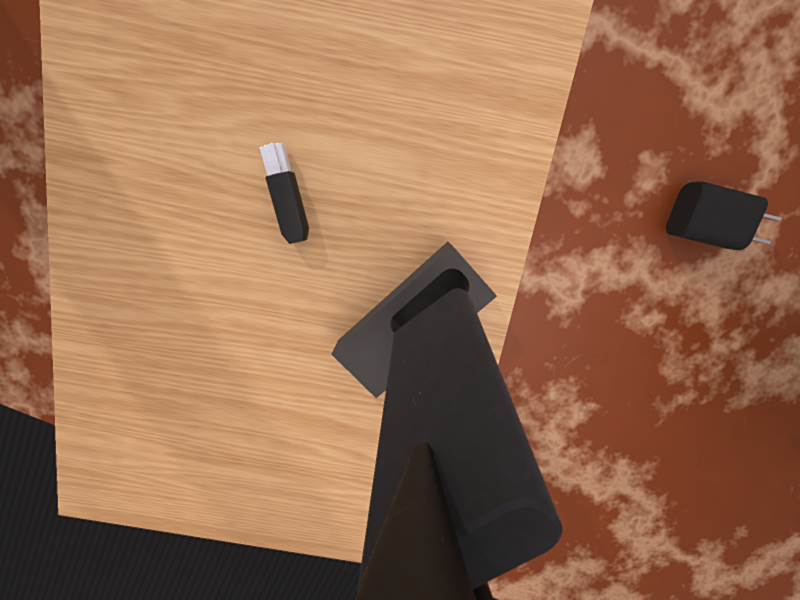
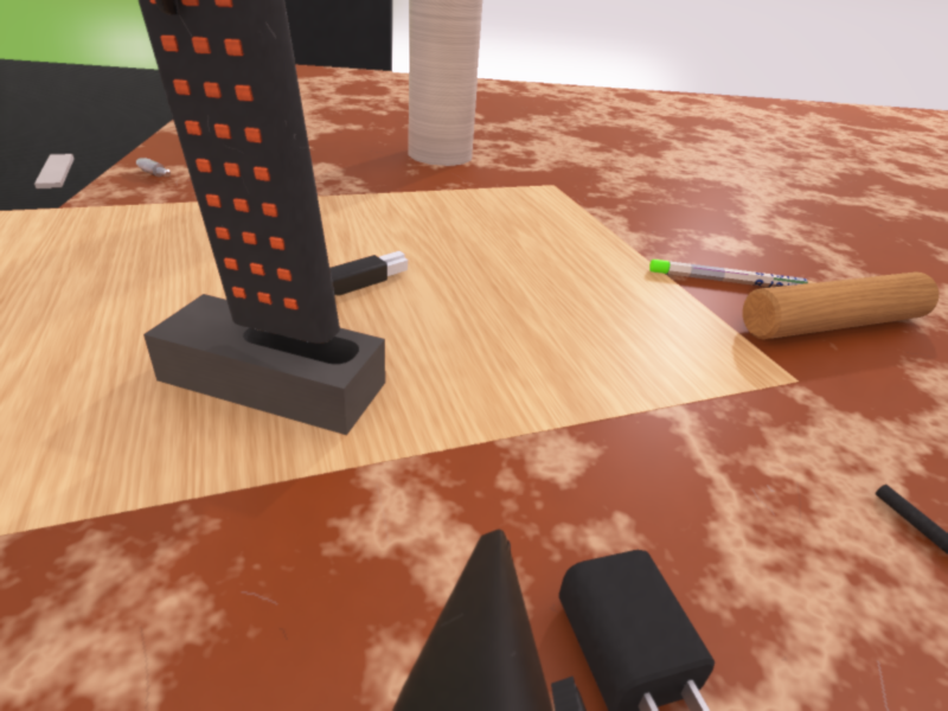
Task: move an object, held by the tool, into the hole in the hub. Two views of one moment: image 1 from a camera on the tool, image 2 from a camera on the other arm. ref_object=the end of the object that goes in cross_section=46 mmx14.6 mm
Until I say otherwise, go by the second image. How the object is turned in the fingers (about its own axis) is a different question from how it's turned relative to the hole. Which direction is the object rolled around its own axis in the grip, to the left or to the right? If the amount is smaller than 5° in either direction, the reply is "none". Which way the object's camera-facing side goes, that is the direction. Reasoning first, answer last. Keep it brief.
Across its leading end, its midline runs from (241, 315) to (334, 336)
Square in the fingers, that would run from (251, 308) to (323, 344)
So it's rolled about 15° to the right
Answer: right

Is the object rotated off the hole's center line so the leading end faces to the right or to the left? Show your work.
Leading end at (286, 325)
50 mm back along its center line: (258, 205)
If it were straight, that would be at (271, 205)
The difference has a component of 13.3 px to the left
At about 3.04 px/mm, that's 13.3 / 3.04 = 4.4 mm
Its tail end leans asin(4.4 / 50) = 5° that way, so its leading end points to the right
Answer: right

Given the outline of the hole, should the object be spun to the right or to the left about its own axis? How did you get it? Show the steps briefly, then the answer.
Across its leading end, its midline runs from (241, 315) to (334, 336)
Matched to the hole, that would run from (238, 317) to (335, 335)
So it's rolled about 4° to the left
Answer: right

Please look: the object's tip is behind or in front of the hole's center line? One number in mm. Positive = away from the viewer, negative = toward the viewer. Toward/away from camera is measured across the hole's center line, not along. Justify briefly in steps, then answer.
The second image: leading end at (286, 325), hole at (301, 341)
The first image: leading end at (432, 320), hole at (429, 305)
Let g be the gap along the axis, d the offset away from the second image's camera, and s the offset to the right in the second image
s ≈ -5.0 mm
In the second image it looks 6.8 mm out along the axis: 0.83 g + 0.56 d + 0.01 s = 6.8
In the first image it looks -0.3 mm across the axis (right is positive): -0.9 d + 0.43 s = -0.3
Solving: g = 9.6 mm, d = -2.1 mm
Answer: -2.1
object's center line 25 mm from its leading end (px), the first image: (433, 340)
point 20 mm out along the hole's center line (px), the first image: (431, 315)
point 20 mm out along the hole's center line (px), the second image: (296, 299)
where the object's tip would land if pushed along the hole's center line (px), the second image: (288, 345)
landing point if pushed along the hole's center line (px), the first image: (430, 315)
